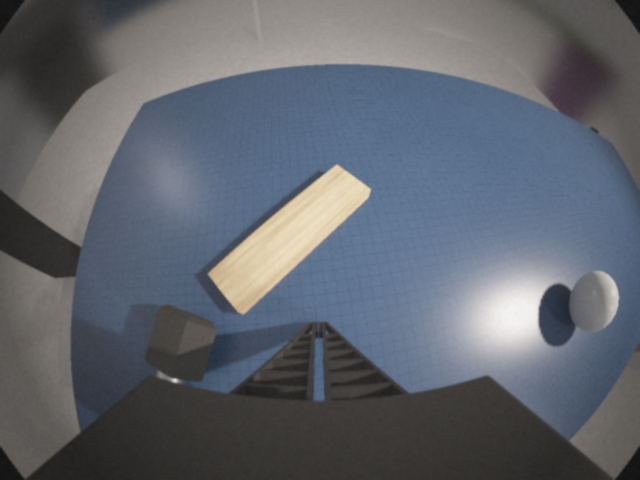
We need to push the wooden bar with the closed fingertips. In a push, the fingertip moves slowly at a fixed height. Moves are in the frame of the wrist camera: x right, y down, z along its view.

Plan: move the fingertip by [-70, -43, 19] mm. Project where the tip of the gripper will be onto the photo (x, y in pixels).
[228, 259]

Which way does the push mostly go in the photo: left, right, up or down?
left

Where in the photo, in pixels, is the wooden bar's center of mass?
[293, 232]

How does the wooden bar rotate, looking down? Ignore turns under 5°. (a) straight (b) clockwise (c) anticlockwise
b
